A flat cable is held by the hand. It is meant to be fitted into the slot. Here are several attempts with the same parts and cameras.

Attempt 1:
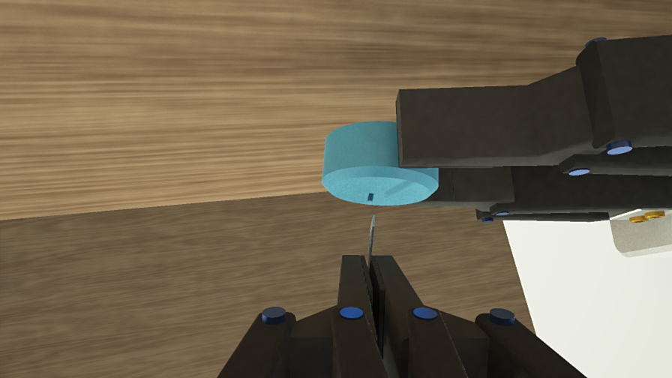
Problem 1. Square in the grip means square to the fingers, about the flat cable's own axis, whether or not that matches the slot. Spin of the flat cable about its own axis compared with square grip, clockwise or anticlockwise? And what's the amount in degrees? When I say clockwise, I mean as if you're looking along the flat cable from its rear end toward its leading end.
clockwise, 0.4°
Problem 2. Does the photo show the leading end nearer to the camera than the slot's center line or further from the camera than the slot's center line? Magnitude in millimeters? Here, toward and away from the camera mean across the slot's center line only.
further, 3.0 mm
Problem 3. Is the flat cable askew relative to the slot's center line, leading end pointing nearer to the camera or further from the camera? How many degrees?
further, 12.8°
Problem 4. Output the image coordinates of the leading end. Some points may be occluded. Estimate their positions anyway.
(372, 220)

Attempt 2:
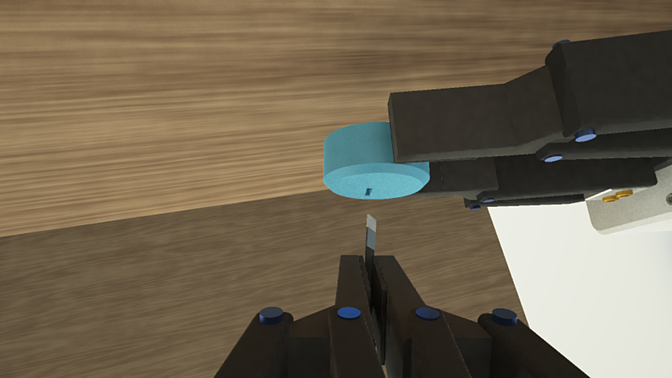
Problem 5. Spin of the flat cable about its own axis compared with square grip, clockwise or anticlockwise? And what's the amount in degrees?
anticlockwise, 21.7°
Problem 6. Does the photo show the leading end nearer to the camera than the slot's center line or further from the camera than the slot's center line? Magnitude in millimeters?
nearer, 12.3 mm
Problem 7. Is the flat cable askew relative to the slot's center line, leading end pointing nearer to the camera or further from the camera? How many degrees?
further, 0.4°
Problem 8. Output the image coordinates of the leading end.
(371, 217)

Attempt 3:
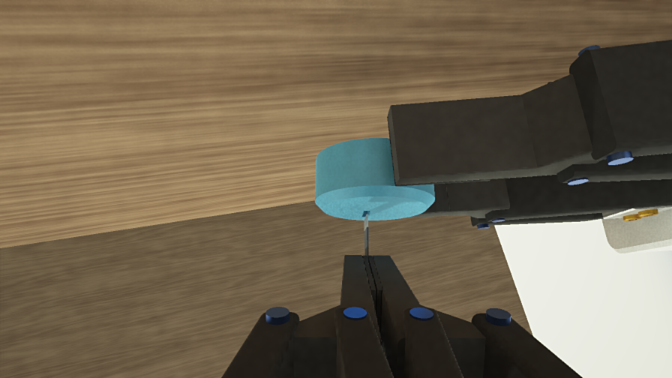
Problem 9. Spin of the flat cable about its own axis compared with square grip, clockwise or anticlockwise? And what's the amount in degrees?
0.0°
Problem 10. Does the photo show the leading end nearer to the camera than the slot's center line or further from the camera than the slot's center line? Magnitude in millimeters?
0.0 mm
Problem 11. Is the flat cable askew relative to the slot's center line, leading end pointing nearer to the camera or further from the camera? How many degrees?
0.0°
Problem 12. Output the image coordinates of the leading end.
(366, 217)

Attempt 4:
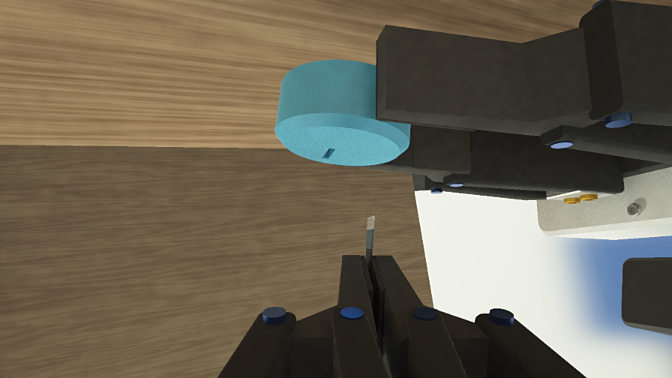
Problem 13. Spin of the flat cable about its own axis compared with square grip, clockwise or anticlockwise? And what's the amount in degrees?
clockwise, 5.3°
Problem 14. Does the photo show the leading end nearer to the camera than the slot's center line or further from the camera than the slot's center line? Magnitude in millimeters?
further, 14.9 mm
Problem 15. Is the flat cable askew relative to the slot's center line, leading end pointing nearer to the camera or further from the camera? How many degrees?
nearer, 3.9°
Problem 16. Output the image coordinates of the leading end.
(370, 216)

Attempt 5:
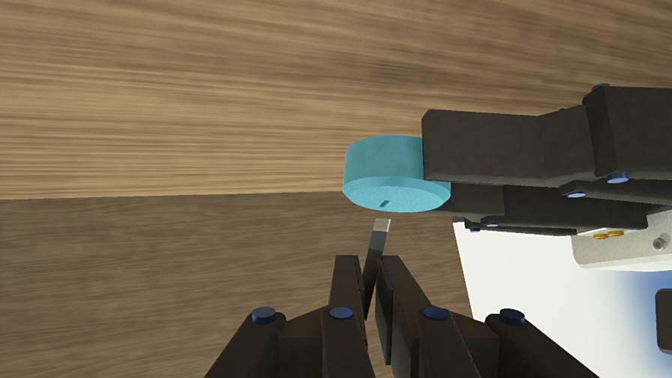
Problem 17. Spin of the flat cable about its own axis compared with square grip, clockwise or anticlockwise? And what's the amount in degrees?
clockwise, 22.2°
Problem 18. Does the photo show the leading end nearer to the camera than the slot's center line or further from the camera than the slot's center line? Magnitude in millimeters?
nearer, 14.6 mm
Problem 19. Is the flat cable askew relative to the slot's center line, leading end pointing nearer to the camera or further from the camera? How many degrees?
nearer, 6.4°
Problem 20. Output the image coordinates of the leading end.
(382, 218)

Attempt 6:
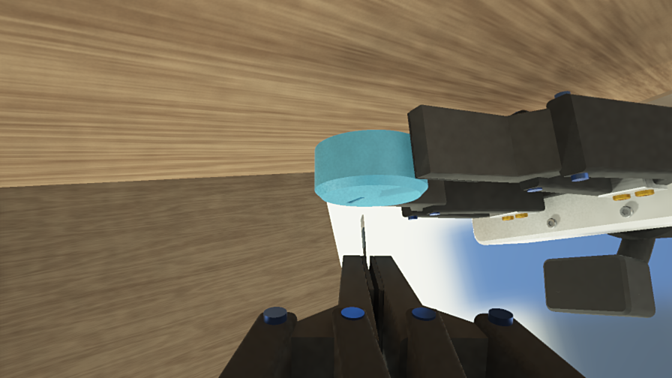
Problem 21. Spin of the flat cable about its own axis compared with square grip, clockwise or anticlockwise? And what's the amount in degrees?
anticlockwise, 0.8°
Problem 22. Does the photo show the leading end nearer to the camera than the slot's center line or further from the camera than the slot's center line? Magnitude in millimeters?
nearer, 4.7 mm
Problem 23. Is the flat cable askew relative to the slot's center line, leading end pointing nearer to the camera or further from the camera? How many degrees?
further, 0.6°
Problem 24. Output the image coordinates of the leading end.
(362, 217)

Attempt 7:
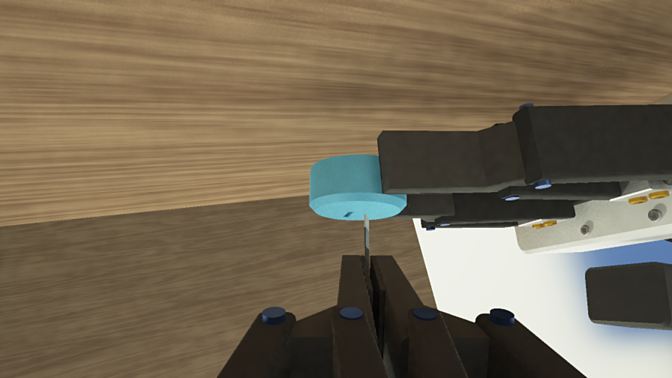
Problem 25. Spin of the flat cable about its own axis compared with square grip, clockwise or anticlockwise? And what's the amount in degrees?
anticlockwise, 11.8°
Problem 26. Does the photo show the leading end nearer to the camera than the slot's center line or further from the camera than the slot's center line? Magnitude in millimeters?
nearer, 25.7 mm
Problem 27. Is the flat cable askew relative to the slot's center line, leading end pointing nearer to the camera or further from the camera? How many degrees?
nearer, 0.1°
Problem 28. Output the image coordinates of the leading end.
(366, 217)

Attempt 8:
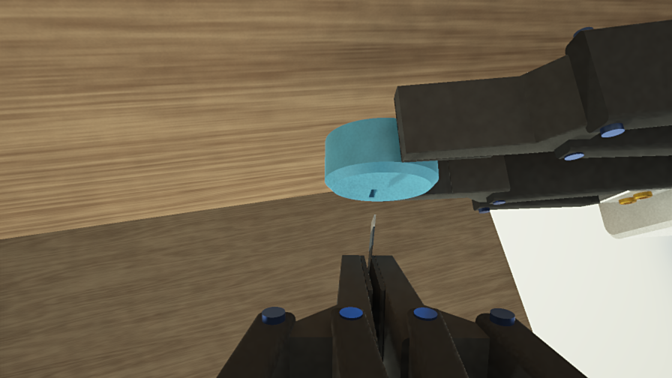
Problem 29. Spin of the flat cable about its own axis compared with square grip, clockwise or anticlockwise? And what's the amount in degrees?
clockwise, 0.3°
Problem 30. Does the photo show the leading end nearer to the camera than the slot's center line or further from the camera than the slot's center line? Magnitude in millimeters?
nearer, 2.0 mm
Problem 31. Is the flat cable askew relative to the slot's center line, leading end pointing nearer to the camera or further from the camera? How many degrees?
further, 5.4°
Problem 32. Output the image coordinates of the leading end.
(373, 218)
